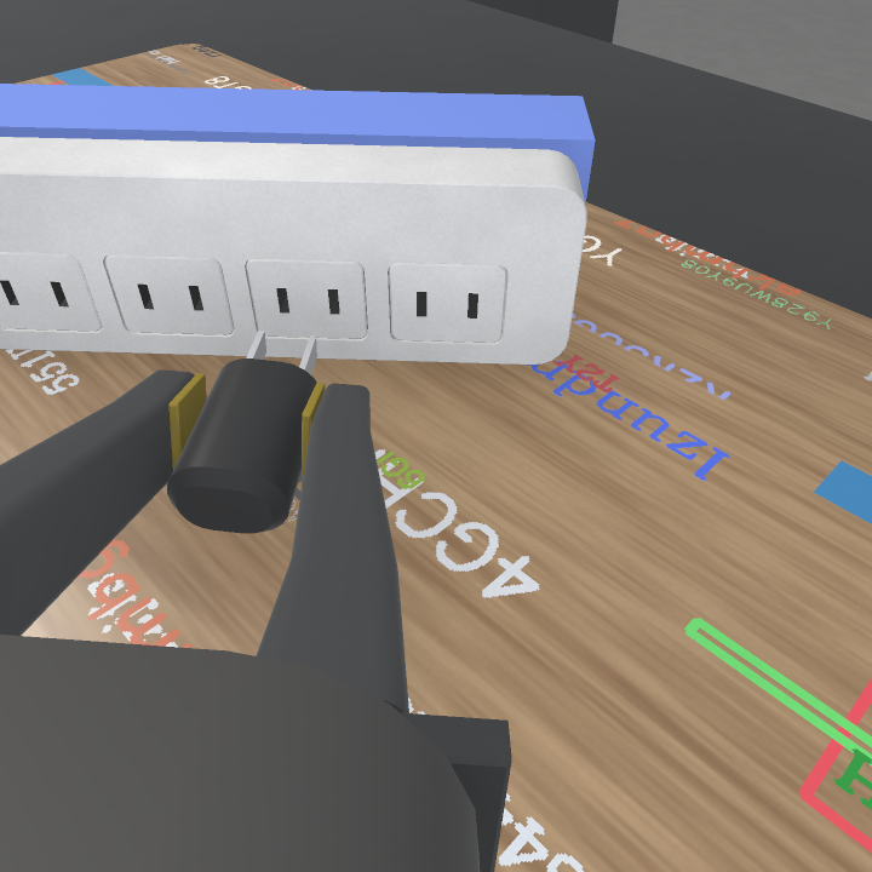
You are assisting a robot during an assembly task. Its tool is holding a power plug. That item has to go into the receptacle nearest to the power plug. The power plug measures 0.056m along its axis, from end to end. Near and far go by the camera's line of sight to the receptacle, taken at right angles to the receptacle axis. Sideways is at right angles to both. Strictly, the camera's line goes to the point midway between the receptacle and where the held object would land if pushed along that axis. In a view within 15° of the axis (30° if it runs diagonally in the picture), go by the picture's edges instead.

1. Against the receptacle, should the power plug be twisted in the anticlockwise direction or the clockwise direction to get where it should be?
anticlockwise

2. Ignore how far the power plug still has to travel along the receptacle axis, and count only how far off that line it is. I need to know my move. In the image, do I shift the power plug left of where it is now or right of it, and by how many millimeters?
Right of it, 1.8 mm

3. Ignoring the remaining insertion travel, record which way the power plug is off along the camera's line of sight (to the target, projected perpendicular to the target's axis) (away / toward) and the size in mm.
Away, 7.9 mm

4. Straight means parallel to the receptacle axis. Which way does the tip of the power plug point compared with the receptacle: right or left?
Right

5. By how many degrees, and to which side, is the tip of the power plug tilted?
2° to the right
